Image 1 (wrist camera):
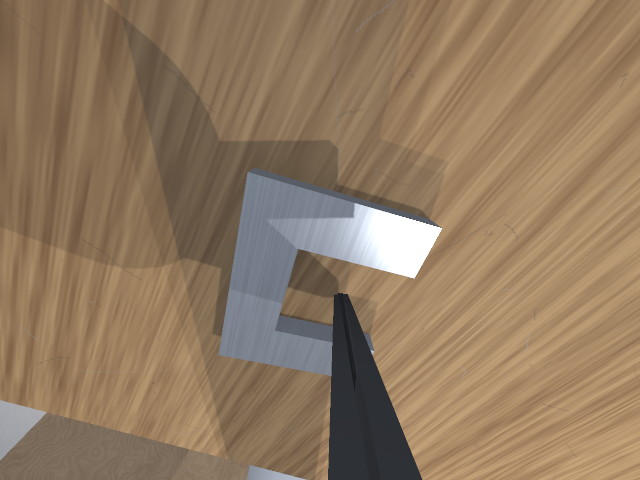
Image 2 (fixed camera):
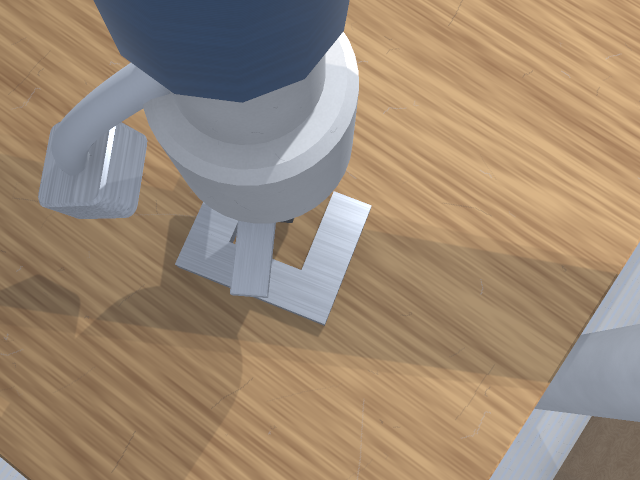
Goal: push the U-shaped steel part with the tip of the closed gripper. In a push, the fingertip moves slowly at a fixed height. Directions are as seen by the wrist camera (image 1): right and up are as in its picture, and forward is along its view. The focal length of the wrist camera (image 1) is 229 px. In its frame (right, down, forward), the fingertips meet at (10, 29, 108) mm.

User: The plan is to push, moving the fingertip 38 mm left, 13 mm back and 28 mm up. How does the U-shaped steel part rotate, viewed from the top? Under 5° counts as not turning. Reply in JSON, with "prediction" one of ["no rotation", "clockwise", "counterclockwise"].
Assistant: {"prediction": "counterclockwise"}

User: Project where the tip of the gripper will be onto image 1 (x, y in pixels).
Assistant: (251, 241)

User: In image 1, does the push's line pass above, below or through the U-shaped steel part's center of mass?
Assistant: Above it
